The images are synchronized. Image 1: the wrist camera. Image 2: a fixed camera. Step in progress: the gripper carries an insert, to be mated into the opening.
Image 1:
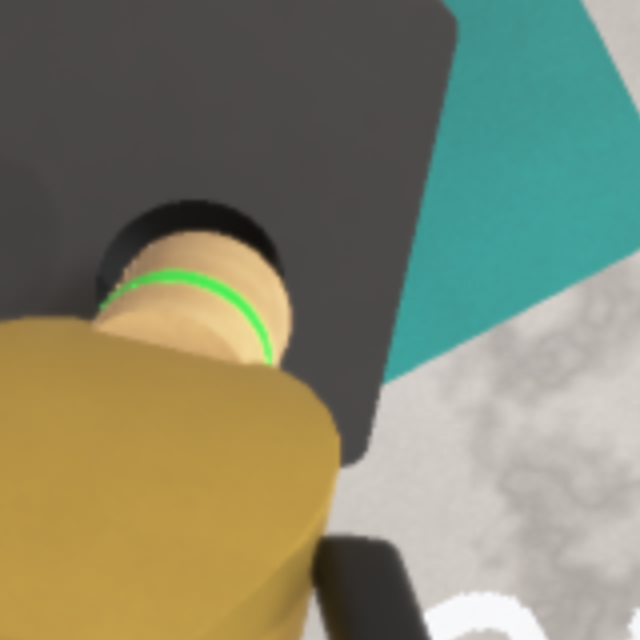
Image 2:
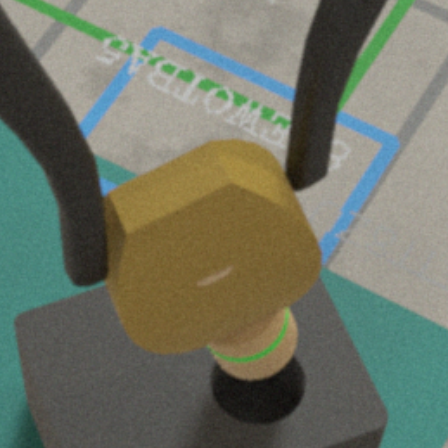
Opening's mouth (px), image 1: (190, 289)
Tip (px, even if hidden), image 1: (204, 311)
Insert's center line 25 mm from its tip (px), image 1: (139, 437)
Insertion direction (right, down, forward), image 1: [0.00, -0.40, 0.92]
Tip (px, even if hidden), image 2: (254, 339)
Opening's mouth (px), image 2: (258, 381)
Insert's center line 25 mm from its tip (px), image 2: (224, 285)
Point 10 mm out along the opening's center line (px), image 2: (261, 355)
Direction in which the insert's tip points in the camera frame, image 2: [0.24, 0.28, 0.93]
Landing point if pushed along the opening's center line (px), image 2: (251, 370)
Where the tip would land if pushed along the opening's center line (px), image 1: (191, 262)

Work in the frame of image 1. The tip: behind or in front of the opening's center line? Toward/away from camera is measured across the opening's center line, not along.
In front

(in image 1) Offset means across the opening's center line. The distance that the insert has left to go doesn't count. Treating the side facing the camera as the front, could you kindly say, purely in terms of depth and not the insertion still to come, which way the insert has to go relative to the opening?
Toward the back

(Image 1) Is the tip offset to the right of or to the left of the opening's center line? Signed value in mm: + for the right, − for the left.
0.7

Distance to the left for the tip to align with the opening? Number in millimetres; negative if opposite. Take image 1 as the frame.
0.7

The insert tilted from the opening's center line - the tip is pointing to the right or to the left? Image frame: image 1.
Right

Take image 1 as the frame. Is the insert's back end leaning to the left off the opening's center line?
Yes

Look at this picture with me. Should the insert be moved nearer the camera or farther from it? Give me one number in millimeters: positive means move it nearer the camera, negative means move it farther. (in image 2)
+2.1 mm
